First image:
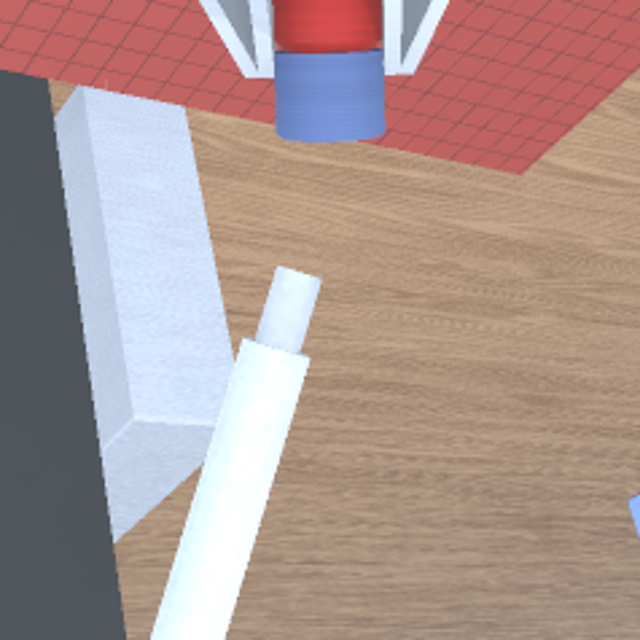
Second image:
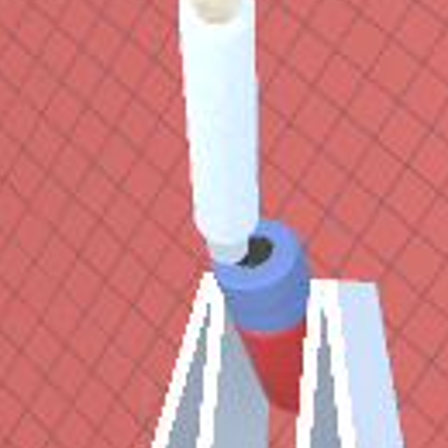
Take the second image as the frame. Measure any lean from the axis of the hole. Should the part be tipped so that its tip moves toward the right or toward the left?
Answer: Its tip should move toward the right.
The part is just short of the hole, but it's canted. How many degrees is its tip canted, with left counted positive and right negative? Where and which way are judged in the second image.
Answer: +9°
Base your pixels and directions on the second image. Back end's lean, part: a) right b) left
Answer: a
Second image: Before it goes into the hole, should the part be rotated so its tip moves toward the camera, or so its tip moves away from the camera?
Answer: It should be rotated so its tip moves toward the camera.
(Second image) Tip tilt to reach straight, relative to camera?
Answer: 20° toward the camera.
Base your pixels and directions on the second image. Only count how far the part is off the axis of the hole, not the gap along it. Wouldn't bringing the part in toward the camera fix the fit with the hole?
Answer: No
